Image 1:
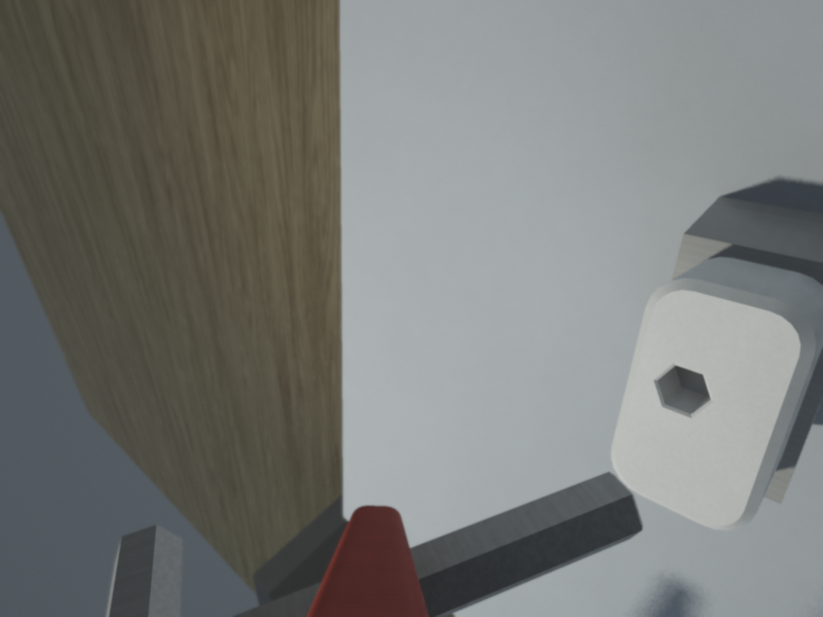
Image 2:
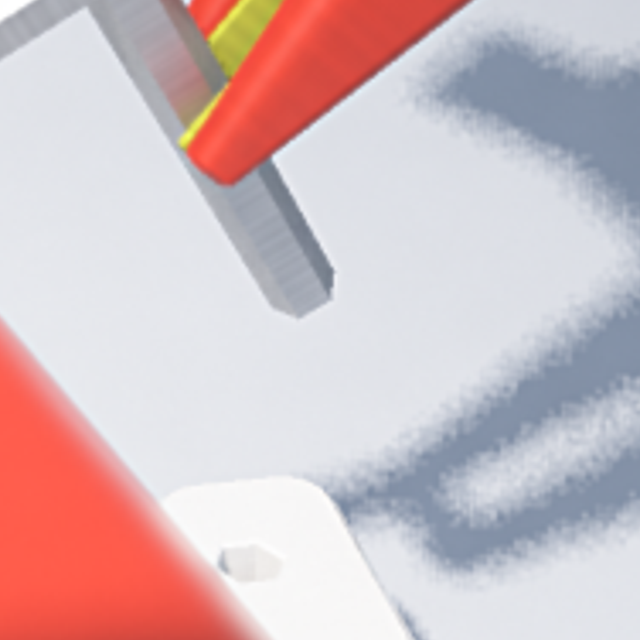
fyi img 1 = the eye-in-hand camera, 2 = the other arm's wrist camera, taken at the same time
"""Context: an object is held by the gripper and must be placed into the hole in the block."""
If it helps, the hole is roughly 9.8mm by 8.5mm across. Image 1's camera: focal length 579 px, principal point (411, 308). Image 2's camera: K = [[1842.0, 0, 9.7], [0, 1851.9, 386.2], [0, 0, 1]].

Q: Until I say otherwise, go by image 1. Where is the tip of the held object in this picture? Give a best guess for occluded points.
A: (623, 503)
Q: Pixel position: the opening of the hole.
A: (682, 390)
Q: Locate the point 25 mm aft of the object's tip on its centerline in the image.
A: (447, 574)
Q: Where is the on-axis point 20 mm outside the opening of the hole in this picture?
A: (644, 430)
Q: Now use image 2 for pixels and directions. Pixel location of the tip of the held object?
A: (304, 292)
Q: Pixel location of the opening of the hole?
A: (249, 560)
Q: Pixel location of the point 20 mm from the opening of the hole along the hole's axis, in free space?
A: (258, 438)
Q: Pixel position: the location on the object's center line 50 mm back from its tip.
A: (146, 22)
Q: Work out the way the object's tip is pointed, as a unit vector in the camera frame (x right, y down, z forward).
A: [0.45, 0.54, 0.71]
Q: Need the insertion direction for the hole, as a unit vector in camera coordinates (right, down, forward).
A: [0.00, 0.86, 0.52]
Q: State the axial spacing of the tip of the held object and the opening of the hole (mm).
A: 41.1 mm
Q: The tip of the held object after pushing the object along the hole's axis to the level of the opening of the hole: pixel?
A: (281, 556)
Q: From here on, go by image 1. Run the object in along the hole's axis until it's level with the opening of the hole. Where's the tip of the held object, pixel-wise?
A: (709, 398)
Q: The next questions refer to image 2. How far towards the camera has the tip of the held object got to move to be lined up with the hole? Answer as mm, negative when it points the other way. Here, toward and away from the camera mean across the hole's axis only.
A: 1.8
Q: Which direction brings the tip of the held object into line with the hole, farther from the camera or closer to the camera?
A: Closer
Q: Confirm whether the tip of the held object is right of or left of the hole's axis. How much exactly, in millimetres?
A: Right, 4.3 mm
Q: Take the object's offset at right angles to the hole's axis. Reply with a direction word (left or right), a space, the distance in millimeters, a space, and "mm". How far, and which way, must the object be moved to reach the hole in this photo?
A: left 4.3 mm
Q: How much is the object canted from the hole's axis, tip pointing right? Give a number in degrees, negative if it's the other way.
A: 23
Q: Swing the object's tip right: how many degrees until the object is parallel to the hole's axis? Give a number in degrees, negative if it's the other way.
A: -23
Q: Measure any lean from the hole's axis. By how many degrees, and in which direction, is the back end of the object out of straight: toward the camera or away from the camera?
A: 26°, toward the camera
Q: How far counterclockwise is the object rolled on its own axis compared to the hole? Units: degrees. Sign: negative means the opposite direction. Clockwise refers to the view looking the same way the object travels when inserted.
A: 3
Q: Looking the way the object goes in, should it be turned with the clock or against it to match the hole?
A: With it
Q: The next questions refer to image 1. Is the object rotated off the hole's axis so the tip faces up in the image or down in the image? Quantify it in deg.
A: Up, 11°
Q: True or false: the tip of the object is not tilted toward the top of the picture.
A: False
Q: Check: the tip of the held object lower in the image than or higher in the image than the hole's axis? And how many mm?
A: Lower, 0.3 mm
